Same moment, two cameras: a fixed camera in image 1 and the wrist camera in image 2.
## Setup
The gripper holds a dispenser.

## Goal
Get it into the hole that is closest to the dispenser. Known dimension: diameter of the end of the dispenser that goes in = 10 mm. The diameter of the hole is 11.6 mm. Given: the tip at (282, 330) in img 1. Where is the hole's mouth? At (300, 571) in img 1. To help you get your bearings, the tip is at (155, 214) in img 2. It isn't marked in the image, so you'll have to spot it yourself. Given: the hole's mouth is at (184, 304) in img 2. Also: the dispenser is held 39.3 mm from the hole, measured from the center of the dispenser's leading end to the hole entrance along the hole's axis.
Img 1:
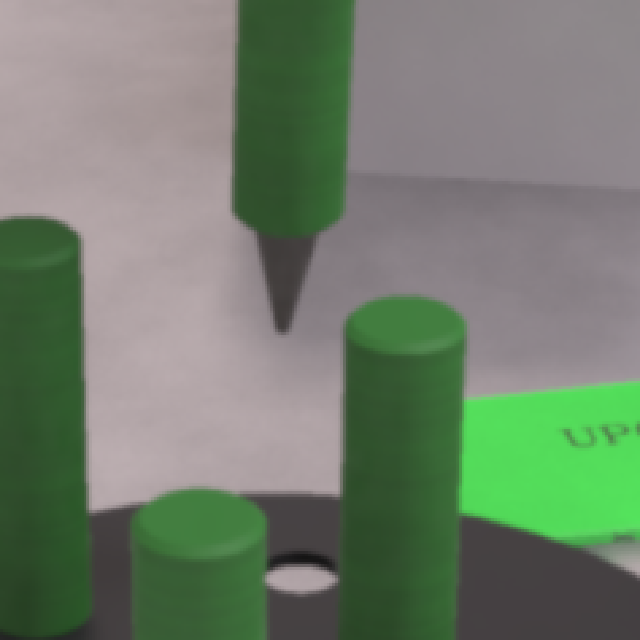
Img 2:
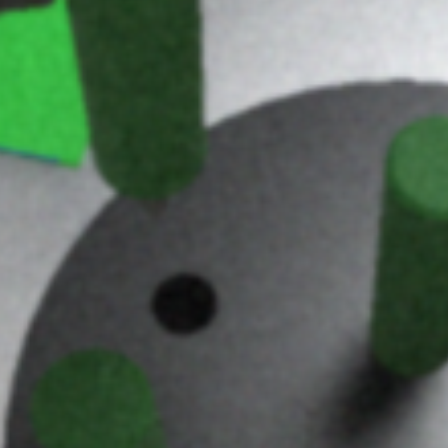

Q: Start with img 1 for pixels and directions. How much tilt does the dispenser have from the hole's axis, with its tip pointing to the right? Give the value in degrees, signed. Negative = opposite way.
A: -1.6
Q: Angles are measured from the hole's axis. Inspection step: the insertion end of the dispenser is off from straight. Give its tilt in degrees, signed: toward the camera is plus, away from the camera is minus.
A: -2.7°
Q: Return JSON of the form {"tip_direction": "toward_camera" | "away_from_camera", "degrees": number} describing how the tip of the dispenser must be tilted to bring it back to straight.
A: {"tip_direction": "toward_camera", "degrees": 2.7}
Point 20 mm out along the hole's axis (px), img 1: (301, 451)
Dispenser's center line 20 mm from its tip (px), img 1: (287, 202)
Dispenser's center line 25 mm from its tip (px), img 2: (147, 127)
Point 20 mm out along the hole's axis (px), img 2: (174, 254)
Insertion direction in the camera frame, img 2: [0.19, 0.35, 0.92]
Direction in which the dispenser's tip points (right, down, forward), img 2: [0.14, 0.35, 0.93]
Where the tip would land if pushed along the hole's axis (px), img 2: (178, 318)
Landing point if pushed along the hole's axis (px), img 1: (280, 572)
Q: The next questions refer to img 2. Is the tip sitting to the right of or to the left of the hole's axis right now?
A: Left
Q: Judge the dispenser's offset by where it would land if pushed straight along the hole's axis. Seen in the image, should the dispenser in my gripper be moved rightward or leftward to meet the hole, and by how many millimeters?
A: Rightward, 2 mm
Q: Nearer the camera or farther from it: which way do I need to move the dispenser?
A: Farther from it.
